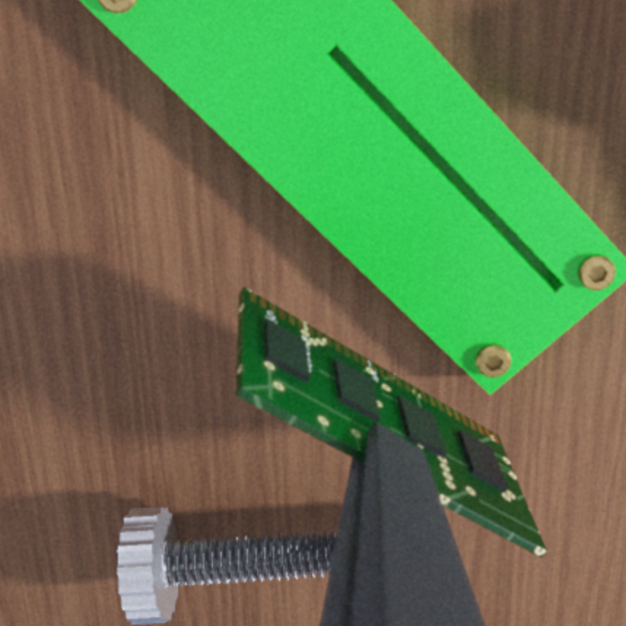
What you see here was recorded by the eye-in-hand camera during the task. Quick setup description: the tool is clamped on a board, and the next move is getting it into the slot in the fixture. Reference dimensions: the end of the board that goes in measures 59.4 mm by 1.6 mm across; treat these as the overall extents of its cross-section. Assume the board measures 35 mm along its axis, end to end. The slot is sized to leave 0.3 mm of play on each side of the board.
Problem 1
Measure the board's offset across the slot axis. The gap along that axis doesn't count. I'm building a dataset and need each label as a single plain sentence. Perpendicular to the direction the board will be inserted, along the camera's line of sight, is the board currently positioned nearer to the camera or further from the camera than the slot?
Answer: It is positioned further from the camera.
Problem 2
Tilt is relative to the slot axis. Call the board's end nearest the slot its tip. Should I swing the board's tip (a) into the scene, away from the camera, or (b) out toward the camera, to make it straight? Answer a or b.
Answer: a
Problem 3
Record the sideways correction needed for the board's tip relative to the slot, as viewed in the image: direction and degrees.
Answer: Right, 4°
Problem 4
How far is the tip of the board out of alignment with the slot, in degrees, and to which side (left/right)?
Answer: 4 degrees, left
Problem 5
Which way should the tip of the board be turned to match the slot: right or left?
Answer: Right
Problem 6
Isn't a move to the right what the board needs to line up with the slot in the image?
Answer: Yes
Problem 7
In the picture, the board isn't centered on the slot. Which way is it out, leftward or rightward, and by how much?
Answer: Leftward, 20 mm
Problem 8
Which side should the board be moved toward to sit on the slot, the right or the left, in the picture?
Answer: right
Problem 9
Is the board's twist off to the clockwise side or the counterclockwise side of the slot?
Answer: counterclockwise
